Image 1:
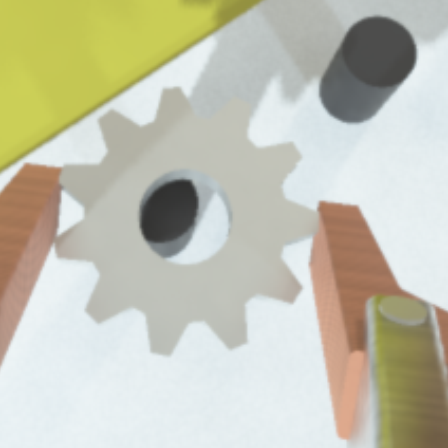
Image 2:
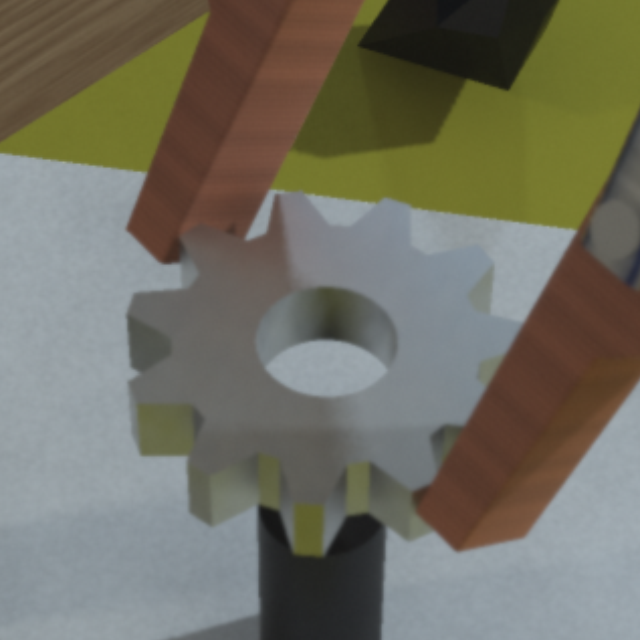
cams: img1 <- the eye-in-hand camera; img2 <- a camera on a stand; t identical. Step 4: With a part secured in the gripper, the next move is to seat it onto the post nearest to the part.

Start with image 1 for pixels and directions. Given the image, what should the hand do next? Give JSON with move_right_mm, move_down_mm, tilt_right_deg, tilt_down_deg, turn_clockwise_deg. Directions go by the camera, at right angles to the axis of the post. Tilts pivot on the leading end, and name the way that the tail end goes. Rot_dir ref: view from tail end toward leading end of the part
{"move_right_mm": -3.6, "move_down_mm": -4.1, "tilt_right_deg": 0, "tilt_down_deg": 0, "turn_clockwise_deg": 0}
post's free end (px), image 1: [159, 202]
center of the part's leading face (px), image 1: [184, 223]
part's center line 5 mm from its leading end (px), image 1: [185, 218]
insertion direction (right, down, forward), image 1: [0.01, 0.33, 0.94]
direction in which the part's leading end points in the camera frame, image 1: [0.01, 0.33, 0.94]
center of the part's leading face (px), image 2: [326, 393]
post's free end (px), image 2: [322, 502]
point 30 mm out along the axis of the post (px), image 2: [326, 283]
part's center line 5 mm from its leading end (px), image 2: [326, 358]
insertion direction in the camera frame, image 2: [-0.07, 0.58, 0.81]
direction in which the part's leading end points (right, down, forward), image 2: [-0.07, 0.58, 0.81]
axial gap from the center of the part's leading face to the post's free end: 9 mm
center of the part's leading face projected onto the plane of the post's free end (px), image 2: [325, 453]
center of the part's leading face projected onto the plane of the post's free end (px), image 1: [183, 231]
